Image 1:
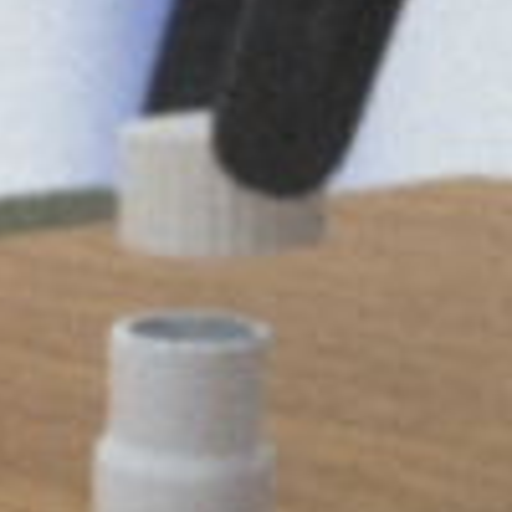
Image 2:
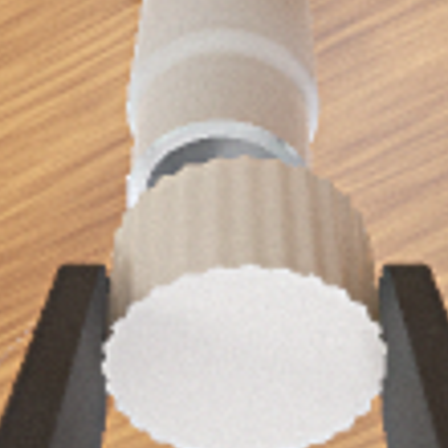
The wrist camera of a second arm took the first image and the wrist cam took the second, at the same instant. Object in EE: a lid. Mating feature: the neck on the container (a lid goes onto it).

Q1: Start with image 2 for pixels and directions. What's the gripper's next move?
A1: Tilt the lid's back end 3 deg closer to the camera, pivoting on its leading end. Move the lid 3.0 mm left and 3.7 mm farther from the camera. Then slide it straight on.
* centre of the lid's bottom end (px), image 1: (222, 237)
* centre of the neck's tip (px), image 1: (190, 328)
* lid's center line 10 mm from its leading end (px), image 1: (222, 176)
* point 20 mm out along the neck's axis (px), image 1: (196, 211)
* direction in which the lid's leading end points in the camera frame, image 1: [0.06, 0.94, 0.34]
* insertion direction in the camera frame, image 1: [0.01, 0.95, 0.31]
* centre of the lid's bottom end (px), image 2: (242, 255)
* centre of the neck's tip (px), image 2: (220, 199)
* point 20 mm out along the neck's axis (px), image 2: (217, 297)
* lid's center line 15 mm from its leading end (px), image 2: (244, 345)
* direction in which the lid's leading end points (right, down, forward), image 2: [-0.02, -0.54, 0.84]
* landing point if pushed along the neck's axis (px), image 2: (242, 178)
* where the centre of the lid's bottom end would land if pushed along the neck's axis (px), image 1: (217, 331)
